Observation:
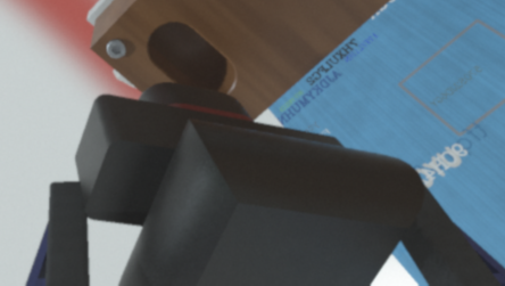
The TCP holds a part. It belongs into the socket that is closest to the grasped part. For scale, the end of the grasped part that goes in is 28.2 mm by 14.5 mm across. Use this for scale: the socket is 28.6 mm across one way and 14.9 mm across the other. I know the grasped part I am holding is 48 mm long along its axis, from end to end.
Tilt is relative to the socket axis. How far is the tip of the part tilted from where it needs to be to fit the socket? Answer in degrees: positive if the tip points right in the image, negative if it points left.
-9°
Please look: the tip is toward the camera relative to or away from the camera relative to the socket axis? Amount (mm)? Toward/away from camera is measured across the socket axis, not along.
2.0 mm away
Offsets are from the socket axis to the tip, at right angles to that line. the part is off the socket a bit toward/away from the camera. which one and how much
away, 2.0 mm
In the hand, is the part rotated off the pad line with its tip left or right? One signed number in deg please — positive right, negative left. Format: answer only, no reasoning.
-7
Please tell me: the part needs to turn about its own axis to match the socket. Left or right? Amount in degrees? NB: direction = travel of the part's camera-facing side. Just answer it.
25° right
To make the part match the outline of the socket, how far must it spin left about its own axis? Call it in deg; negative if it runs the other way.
-25
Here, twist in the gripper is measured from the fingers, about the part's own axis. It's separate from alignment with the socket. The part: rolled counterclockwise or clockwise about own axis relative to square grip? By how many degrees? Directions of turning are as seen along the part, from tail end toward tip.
17° clockwise
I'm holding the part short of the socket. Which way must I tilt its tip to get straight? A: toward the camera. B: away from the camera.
B
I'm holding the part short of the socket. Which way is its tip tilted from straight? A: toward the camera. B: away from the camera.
A
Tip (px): (187, 111)
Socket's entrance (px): (191, 62)
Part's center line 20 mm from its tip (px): (218, 165)
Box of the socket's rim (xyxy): [148, 22, 235, 100]
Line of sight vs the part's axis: 39°
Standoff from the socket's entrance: 24.2 mm
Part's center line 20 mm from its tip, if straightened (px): (199, 155)
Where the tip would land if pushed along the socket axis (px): (177, 73)
